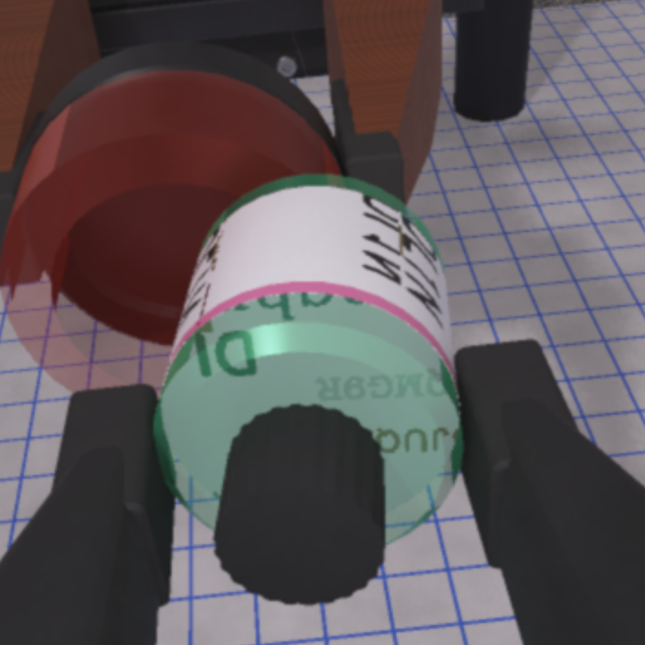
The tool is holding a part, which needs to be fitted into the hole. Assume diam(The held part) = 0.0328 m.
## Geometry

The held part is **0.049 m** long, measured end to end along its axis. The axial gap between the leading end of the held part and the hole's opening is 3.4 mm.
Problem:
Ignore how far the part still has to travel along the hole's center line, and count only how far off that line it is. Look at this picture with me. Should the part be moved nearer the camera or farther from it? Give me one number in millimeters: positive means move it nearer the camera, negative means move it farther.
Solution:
-4.9 mm
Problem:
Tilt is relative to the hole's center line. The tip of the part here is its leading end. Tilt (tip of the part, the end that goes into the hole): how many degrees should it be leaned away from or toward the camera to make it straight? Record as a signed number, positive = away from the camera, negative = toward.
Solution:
-5°
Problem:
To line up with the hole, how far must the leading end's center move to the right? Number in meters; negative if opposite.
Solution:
-0.0186
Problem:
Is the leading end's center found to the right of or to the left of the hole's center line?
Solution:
right
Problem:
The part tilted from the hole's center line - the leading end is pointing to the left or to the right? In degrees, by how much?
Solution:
right, 6 deg
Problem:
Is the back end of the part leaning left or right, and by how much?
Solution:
Left, 6°
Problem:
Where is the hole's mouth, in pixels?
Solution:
[183, 299]
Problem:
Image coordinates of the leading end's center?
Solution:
[320, 283]
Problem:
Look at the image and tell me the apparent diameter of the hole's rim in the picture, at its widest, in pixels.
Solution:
263 px
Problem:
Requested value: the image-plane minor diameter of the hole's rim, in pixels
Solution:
210 px
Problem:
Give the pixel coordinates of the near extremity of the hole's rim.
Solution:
[173, 183]
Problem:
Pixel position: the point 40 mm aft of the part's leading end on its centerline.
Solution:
[304, 487]
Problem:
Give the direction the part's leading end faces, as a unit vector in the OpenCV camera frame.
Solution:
[0.05, -0.65, 0.76]
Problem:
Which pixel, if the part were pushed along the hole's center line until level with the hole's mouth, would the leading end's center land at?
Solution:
[318, 268]
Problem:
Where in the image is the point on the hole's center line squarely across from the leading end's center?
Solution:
[182, 314]
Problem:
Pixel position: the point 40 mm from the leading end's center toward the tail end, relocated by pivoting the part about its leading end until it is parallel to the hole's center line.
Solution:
[345, 511]
